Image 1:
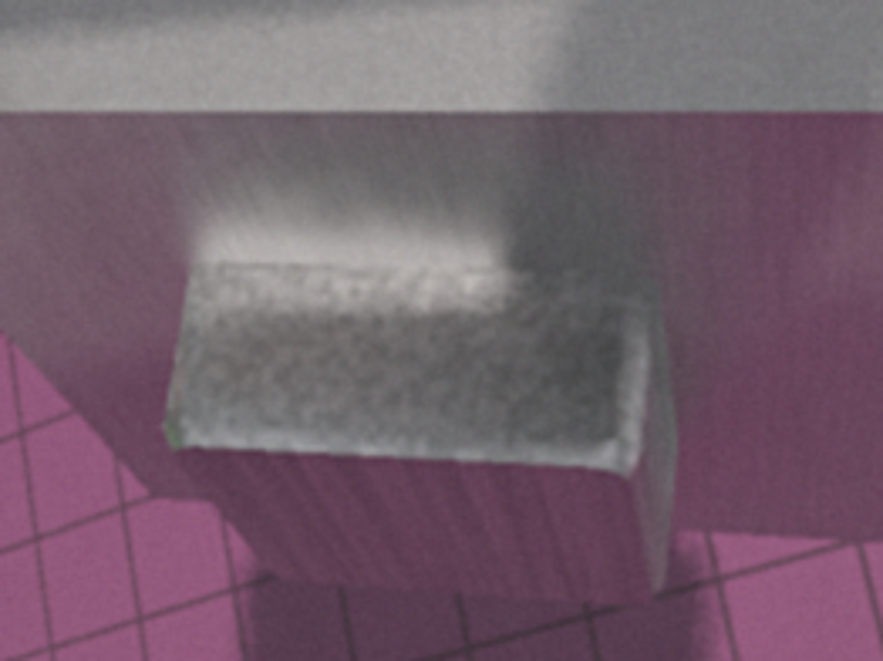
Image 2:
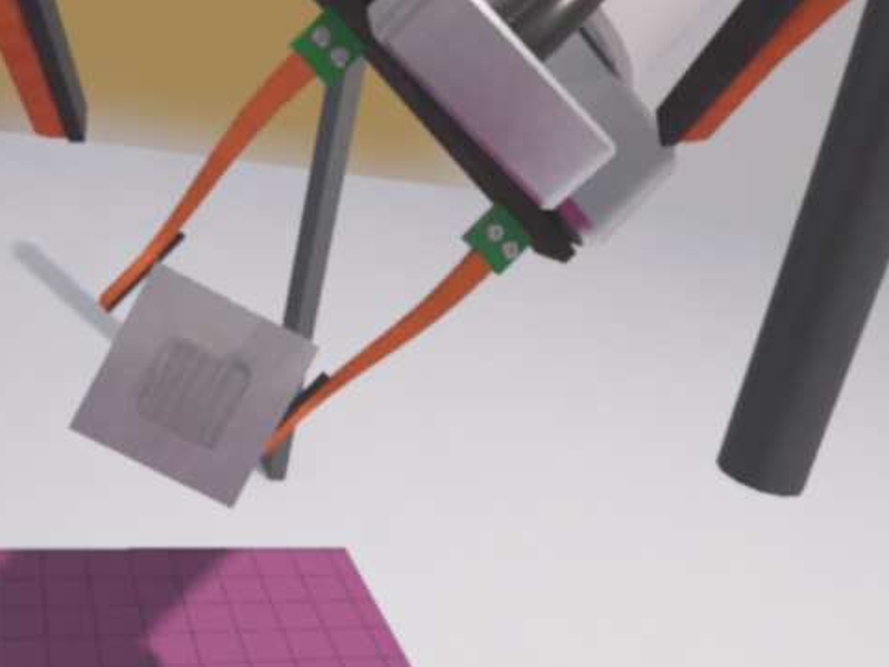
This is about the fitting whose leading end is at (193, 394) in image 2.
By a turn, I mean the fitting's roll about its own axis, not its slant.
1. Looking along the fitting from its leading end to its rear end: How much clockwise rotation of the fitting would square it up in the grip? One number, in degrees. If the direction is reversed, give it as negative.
17
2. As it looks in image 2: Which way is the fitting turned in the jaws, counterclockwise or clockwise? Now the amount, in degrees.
counterclockwise, 17 degrees
